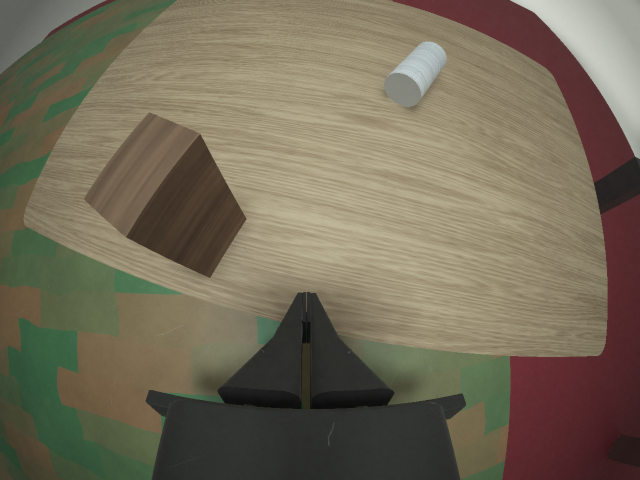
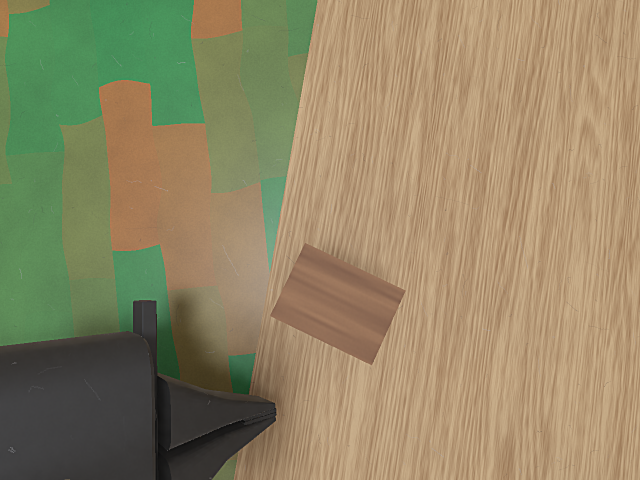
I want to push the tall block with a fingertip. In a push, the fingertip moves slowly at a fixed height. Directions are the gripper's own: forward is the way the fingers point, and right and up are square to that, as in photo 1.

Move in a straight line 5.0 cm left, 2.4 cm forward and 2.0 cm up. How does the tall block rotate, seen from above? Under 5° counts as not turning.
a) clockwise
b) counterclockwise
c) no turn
c

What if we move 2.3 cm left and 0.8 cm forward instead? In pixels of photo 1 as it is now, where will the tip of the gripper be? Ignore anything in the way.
(262, 291)

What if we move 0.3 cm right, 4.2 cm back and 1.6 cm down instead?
(312, 394)
